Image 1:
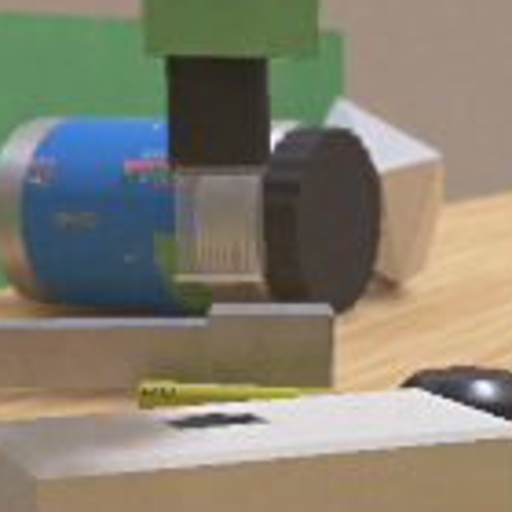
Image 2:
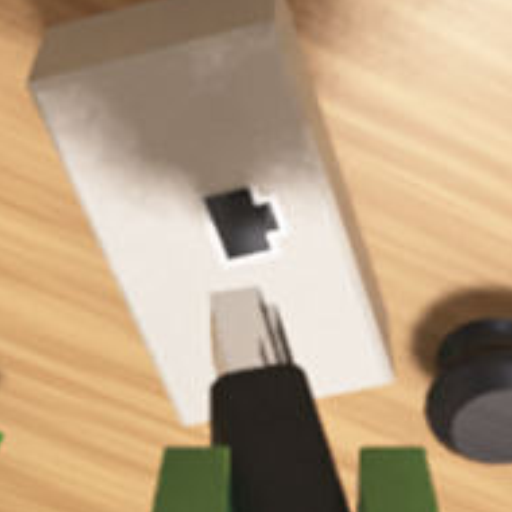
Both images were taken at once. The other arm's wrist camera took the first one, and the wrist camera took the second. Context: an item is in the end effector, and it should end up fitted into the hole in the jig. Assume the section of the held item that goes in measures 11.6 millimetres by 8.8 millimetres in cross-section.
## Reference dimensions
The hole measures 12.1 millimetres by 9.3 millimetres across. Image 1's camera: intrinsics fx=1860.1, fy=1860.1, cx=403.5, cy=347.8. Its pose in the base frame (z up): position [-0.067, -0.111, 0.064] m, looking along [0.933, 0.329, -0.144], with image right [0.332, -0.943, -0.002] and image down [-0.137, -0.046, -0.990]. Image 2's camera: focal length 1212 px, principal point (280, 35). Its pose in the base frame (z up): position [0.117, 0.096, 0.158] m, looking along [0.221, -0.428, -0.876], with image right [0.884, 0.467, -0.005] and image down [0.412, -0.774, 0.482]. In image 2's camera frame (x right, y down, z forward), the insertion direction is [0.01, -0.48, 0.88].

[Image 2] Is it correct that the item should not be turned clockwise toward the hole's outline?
Yes

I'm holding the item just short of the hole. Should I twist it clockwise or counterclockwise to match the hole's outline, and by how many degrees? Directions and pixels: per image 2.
Counterclockwise, 16 degrees.

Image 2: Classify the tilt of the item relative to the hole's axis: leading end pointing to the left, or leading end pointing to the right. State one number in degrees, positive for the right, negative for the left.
-13

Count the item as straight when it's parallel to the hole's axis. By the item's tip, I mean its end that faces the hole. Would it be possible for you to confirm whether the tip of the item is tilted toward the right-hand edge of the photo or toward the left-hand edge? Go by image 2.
It is tilted toward the left-hand edge.
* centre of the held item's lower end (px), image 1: (220, 278)
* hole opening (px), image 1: (217, 421)
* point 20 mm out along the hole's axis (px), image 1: (214, 276)
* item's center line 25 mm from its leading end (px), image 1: (217, 97)
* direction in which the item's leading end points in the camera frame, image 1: [0.02, 1.00, -0.07]
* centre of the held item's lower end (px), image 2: (234, 321)
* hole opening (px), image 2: (238, 224)
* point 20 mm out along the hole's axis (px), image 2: (232, 318)
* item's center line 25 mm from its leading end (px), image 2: (274, 470)
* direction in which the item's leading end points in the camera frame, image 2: [-0.21, -0.48, 0.85]
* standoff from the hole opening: 20 mm
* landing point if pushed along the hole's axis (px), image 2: (240, 228)
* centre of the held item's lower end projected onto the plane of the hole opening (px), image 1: (222, 420)
